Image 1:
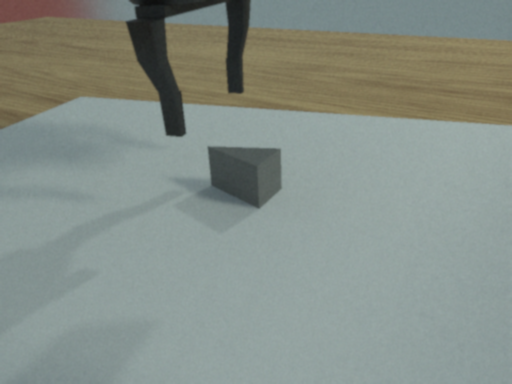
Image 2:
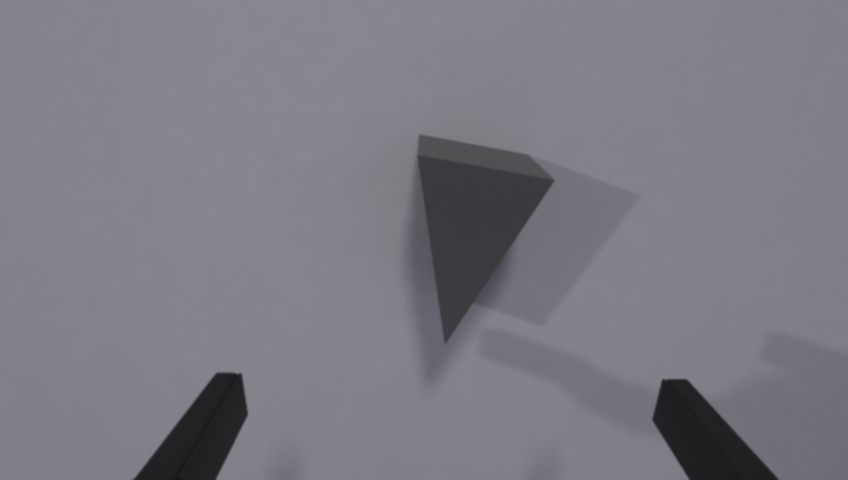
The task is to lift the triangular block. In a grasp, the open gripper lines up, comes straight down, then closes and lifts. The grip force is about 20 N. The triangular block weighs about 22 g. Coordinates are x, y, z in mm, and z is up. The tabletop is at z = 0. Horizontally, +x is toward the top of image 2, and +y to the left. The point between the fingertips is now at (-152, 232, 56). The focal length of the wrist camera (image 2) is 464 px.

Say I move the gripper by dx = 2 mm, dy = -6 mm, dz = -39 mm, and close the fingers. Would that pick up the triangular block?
Yes

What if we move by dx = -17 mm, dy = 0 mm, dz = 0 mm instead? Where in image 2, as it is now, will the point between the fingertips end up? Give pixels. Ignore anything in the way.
(449, 456)

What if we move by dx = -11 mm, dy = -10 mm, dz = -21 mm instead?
(485, 375)

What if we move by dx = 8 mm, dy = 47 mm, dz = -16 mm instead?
(252, 325)

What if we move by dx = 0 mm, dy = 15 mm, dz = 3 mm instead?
(378, 407)

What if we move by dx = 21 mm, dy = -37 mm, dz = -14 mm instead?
(615, 279)

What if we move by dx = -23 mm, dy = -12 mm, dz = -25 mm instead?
(488, 402)
